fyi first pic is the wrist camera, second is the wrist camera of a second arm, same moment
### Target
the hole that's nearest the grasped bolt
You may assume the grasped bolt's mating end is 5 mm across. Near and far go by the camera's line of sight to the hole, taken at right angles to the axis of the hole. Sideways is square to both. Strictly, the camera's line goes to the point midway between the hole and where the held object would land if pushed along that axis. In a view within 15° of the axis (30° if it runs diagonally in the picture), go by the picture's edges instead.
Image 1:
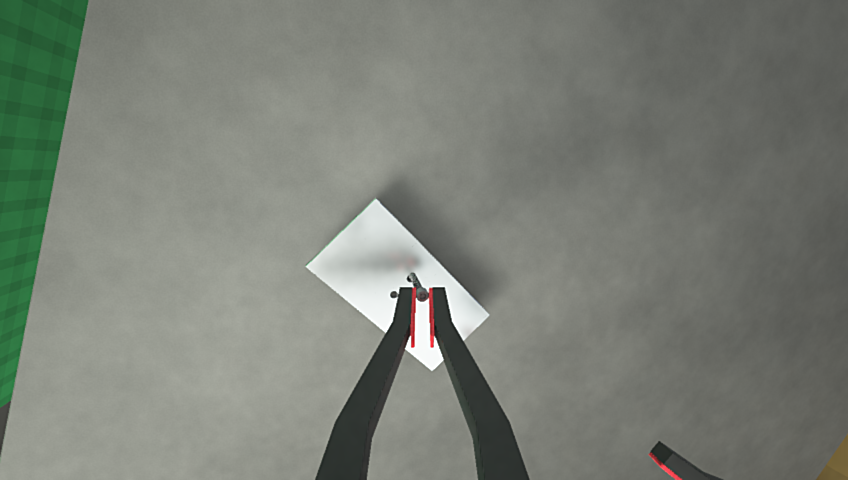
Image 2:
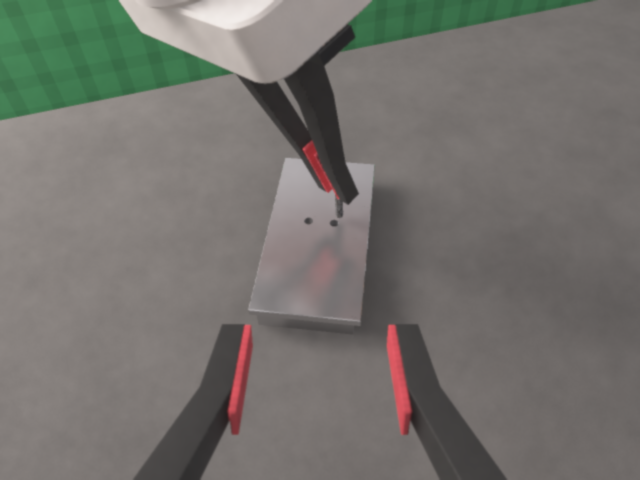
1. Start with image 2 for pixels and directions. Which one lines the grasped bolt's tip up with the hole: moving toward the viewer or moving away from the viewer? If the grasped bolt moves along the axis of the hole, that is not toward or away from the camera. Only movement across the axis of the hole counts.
Toward

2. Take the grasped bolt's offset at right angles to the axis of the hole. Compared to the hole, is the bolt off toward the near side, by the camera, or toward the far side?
Toward the far side, 2 mm.

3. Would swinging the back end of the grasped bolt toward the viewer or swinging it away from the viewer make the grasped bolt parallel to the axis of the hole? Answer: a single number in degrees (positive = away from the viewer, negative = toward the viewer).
1

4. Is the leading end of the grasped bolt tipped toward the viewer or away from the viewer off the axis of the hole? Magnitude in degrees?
Away, 1°

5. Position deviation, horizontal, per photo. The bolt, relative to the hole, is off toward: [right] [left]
Right

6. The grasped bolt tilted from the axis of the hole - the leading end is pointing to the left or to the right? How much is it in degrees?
Right, 2°

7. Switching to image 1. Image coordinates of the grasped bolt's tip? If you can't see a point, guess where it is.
(412, 275)

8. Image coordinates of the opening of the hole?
(410, 278)

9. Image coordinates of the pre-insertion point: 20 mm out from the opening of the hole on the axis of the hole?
(416, 289)

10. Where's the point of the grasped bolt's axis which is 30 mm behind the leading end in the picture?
(422, 295)

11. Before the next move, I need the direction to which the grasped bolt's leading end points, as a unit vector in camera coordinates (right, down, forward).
[-0.23, -0.27, 0.94]

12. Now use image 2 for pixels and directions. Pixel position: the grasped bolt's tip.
(339, 215)

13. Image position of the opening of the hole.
(334, 223)

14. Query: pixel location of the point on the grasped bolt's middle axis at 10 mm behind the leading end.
(339, 204)

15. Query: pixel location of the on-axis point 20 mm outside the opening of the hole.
(334, 201)

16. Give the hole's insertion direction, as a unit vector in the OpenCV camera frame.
[0.02, 0.63, 0.78]

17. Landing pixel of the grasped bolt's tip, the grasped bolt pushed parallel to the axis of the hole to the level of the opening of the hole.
(339, 220)

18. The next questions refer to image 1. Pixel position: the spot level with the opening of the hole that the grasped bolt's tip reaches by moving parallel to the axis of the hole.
(411, 273)

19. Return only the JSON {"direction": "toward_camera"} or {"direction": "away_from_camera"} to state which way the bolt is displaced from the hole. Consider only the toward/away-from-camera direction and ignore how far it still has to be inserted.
{"direction": "toward_camera"}

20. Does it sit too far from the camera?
No.
